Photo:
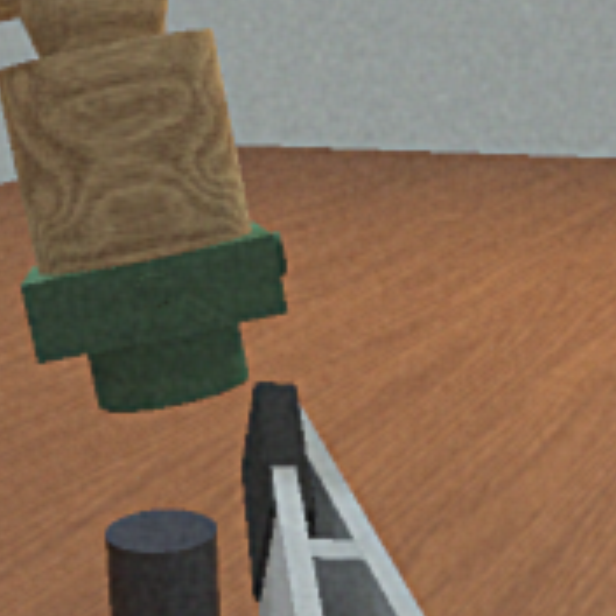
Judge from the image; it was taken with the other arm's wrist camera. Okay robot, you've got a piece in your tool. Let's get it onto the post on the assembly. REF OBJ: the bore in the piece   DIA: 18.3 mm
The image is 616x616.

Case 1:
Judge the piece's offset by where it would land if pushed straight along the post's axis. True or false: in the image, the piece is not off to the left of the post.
True
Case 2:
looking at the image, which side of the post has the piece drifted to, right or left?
right
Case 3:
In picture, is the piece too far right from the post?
Yes
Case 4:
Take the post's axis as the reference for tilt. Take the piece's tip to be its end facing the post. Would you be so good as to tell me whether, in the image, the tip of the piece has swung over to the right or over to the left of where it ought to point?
It has swung 9° over to the right.
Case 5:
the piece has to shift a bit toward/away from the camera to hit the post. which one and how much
away, 3.5 mm
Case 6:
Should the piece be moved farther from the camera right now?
Yes
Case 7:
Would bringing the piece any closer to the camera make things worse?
Yes
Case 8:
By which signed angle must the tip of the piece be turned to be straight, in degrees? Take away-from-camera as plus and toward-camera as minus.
+6°
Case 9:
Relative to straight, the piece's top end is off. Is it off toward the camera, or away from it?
away
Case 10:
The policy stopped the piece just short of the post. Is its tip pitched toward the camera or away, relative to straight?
Its tip is pitched toward the camera.
